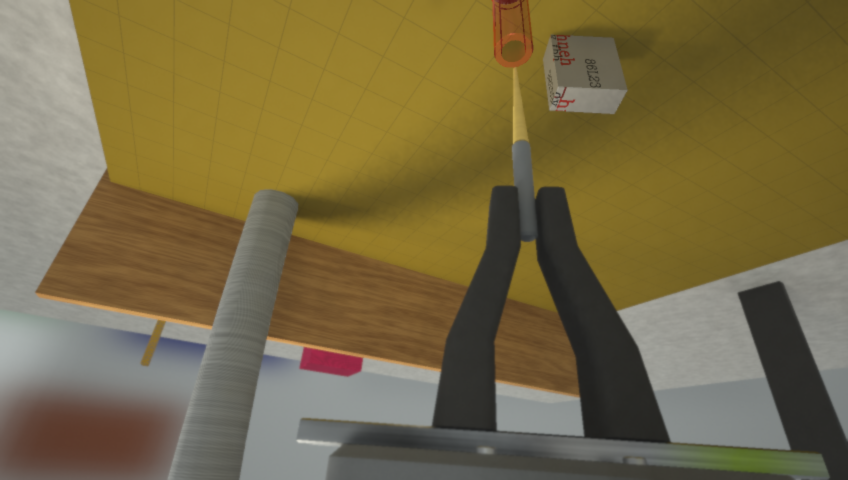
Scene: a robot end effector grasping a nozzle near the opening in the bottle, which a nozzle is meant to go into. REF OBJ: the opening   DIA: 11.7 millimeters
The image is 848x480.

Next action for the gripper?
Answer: It's lined up and straight, so push it straight in.

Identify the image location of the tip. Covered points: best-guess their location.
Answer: (515, 68)

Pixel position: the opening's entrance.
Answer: (513, 51)

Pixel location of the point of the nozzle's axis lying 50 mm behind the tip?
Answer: (521, 149)

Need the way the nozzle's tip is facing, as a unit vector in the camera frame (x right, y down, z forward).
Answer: [0.06, -0.87, 0.49]

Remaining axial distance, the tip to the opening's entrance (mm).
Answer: 11 mm

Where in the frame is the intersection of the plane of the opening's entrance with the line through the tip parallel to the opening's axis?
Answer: (514, 52)
